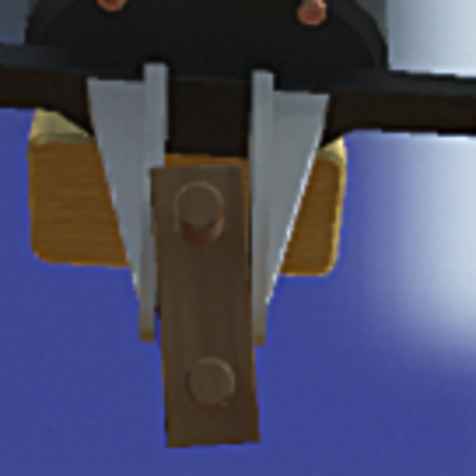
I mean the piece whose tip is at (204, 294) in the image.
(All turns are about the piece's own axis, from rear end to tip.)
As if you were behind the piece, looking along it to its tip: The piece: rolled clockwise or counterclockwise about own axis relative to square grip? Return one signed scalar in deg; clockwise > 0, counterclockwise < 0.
5.3
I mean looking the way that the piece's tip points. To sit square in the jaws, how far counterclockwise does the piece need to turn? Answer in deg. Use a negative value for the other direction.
5.3
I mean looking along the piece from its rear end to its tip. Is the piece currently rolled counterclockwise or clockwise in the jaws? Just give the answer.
Clockwise
